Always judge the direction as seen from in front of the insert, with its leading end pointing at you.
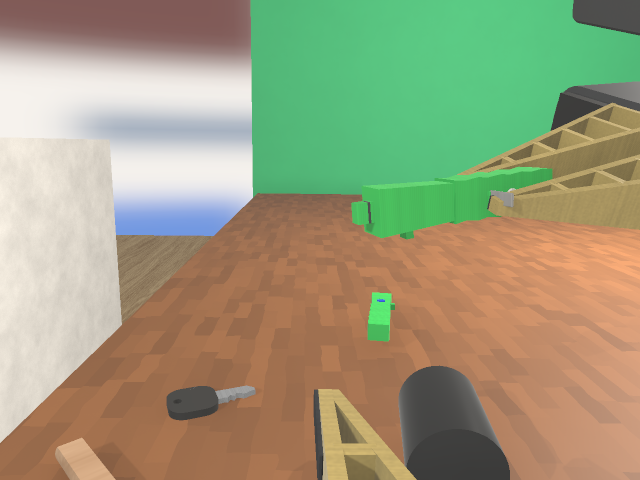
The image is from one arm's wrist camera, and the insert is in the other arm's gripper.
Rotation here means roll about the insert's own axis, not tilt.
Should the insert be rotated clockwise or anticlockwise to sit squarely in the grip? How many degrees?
Clockwise, 18°
